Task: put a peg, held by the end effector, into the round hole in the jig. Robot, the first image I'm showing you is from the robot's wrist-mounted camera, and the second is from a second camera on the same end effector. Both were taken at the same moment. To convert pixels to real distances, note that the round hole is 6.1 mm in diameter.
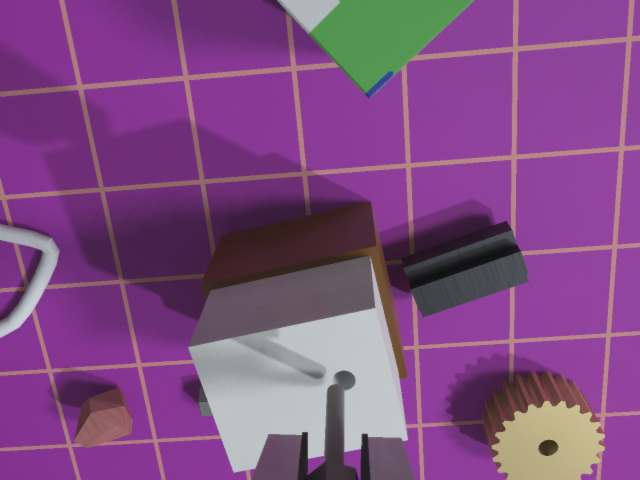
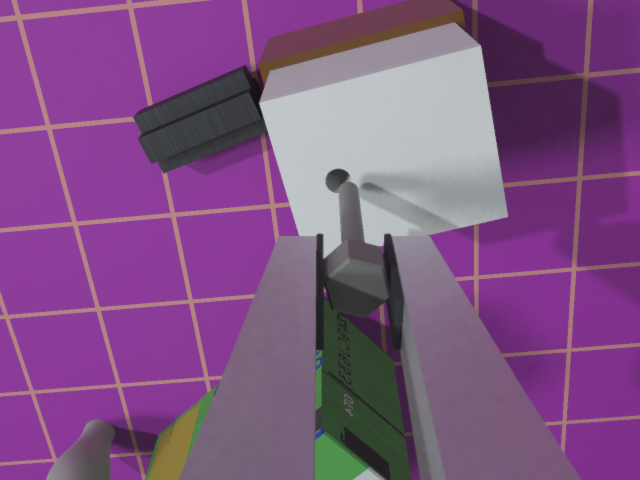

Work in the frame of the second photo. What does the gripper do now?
Move the peg 2.1 mm left. Then guide it straight in.
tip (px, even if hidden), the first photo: (335, 390)
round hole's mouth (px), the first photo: (344, 380)
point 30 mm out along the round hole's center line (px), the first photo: (344, 455)
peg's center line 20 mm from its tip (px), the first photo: (334, 438)
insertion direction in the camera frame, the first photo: [0.03, -0.37, 0.93]
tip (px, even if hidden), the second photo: (348, 190)
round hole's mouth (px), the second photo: (338, 181)
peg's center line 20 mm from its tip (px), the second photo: (351, 229)
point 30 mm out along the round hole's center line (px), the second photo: (341, 235)
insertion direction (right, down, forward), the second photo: [0.01, -0.43, 0.90]
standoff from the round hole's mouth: 5.2 mm
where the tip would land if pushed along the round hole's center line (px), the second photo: (347, 182)
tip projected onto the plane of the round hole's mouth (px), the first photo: (335, 379)
